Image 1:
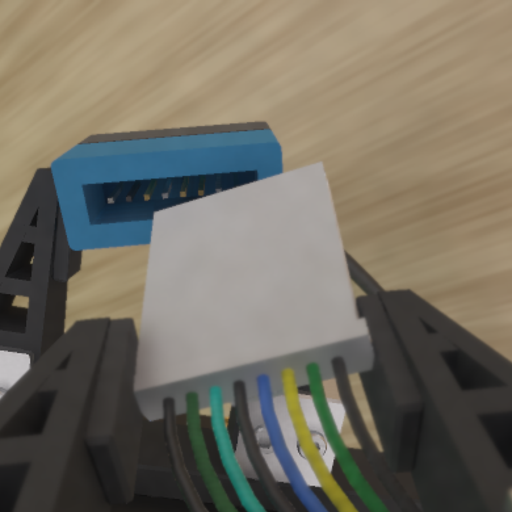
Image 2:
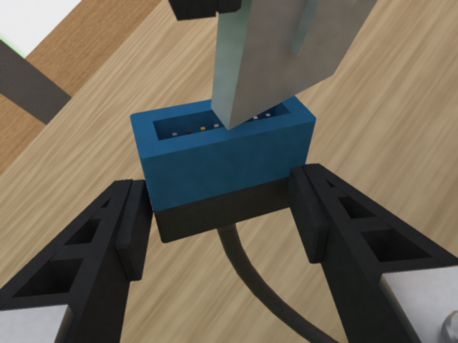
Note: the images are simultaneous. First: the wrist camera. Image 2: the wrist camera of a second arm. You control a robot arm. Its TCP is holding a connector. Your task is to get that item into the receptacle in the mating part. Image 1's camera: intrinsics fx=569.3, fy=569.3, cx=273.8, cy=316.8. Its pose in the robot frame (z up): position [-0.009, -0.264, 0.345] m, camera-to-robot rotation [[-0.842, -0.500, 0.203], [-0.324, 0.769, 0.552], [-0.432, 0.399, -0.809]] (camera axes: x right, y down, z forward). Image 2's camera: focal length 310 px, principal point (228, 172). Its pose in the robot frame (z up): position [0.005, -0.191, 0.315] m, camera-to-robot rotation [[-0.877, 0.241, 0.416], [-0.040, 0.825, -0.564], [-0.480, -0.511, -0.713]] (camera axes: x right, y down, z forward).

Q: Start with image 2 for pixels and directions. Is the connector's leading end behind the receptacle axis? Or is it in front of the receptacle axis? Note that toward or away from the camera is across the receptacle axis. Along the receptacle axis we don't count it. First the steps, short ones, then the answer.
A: Image 2: leading end at (274, 91), receptacle at (223, 117)
Image 1: leading end at (242, 201), receptacle at (173, 197)
Let g be the gap along the axis, d the offset away from image 2's camera, and s the offset to the right in image 2
s ≈ 8.7 mm
In image 2 it looks 4.3 mm out along the axis: 0.82 g + 0.56 d - 0.05 s = 4.3
In image 1 it looks -2.5 mm out along the axis: 0.25 g - 0.97 d = -2.5
Solving: g = 3.4 mm, d = 3.5 mm
=> behind
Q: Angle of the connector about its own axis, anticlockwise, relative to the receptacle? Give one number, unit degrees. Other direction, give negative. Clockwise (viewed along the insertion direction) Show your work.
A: Across its leading end, its midline runs from (266, 81) to (283, 102)
Matched to the receptacle, that would run from (269, 80) to (280, 103)
So it's rolled about 15° anticlockwise
=> 15
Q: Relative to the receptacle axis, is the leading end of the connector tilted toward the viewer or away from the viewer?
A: away
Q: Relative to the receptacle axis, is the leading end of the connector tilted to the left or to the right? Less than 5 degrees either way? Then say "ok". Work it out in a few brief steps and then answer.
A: Leading end at (274, 91)
10 mm back along its center line: (291, 47)
If it were straight, that would be at (282, 32)
The difference has a component of 8.4 px to the right
At about 6.86 px/mm, that's 8.4 / 6.86 = 1.2 mm
Its rear end leans asin(1.2 / 10) = 7° that way, so its leading end points to the left
=> left
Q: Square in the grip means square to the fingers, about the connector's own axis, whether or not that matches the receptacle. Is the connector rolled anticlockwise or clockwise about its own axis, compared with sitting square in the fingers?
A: anticlockwise
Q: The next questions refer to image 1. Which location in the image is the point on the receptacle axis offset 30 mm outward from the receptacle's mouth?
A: (148, 279)
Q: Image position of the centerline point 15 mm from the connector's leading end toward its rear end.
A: (246, 280)
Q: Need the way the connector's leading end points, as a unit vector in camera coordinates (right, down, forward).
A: [-0.07, -0.74, 0.67]
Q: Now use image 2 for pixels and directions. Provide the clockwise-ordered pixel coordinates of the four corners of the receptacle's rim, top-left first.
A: (152, 121), (277, 97), (291, 113), (158, 140)
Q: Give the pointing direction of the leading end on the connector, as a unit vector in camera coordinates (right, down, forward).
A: [-0.10, 0.40, 0.91]
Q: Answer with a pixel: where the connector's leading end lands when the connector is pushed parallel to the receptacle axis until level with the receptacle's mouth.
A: (272, 108)
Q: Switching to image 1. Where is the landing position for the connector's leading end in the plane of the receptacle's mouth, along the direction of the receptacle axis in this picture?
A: (241, 195)
